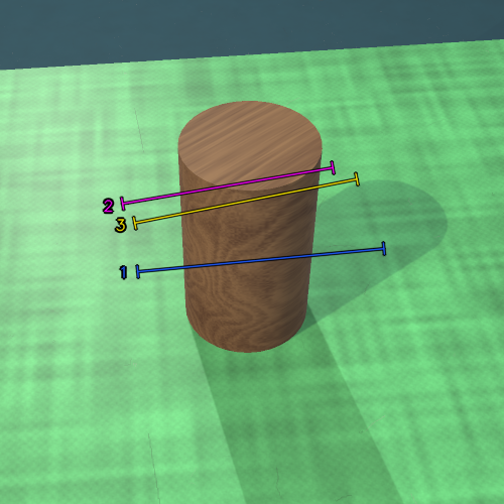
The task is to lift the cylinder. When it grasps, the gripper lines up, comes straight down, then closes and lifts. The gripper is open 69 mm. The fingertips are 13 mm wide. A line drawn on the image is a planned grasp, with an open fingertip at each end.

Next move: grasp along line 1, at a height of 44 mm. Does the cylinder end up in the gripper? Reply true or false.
false
